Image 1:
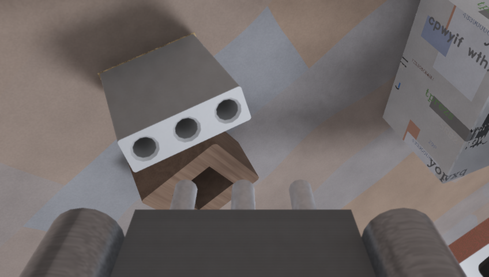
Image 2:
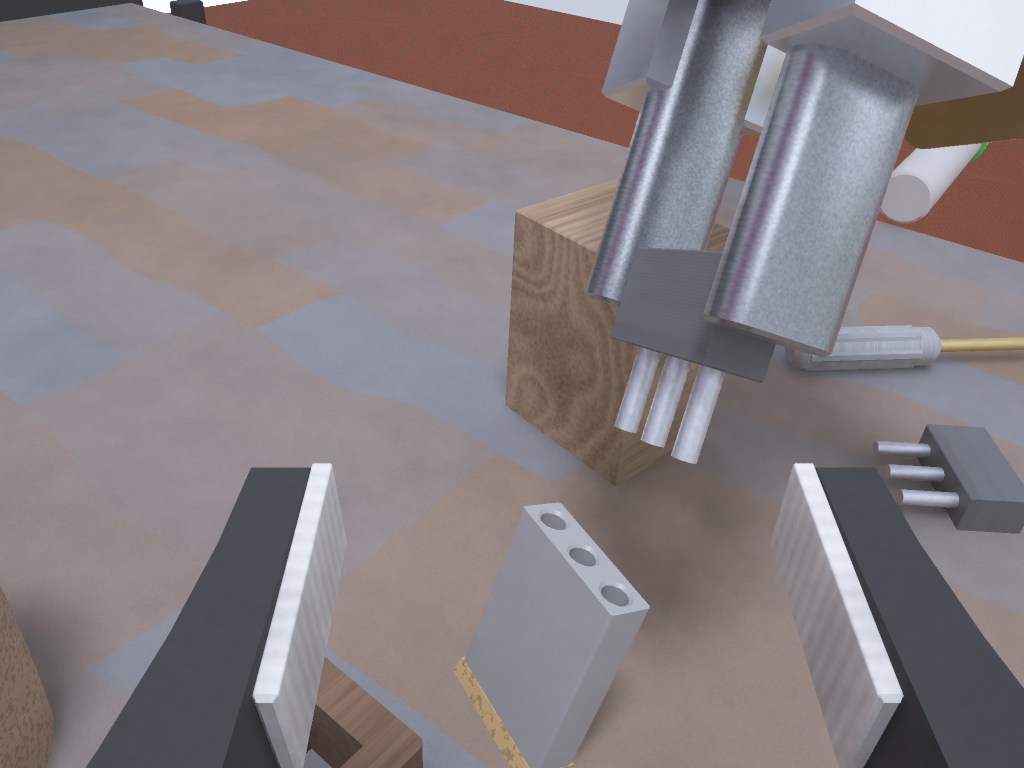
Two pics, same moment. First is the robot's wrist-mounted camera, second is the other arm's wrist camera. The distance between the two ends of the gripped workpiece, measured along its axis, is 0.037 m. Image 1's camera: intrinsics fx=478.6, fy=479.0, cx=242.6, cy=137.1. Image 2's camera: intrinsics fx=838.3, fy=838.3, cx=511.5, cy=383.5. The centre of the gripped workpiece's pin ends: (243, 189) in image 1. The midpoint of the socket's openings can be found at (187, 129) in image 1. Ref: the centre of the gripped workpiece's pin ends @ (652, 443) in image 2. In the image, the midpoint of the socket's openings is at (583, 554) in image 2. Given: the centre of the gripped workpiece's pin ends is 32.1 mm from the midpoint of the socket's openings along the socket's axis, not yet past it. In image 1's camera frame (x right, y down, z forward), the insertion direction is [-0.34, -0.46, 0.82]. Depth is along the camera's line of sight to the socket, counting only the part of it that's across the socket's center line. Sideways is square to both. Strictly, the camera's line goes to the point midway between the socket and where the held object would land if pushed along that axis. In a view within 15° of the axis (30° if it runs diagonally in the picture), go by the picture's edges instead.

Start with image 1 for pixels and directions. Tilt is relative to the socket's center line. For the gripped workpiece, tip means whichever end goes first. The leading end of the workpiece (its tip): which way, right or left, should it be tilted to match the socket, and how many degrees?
Left, 16°

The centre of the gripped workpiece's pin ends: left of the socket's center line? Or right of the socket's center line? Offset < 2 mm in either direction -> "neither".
right

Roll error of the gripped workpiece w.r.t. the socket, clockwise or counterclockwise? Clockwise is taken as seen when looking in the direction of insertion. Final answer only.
clockwise

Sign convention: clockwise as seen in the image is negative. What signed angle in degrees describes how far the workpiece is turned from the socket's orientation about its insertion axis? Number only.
-18

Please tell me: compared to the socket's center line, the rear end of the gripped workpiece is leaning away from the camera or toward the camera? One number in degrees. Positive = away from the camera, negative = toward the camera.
-13

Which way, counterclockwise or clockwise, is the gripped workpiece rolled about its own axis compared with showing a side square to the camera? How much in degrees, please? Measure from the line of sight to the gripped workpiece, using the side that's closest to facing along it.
0°

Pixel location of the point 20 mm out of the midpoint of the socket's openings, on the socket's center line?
(208, 168)

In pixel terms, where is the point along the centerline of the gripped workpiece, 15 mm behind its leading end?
(243, 231)

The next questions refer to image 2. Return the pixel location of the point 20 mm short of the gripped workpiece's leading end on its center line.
(683, 345)

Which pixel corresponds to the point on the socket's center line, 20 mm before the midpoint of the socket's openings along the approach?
(617, 479)

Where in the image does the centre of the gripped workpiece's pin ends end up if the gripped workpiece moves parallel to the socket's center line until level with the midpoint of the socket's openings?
(595, 568)

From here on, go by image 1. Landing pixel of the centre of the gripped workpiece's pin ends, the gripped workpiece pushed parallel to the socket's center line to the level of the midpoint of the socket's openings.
(202, 122)
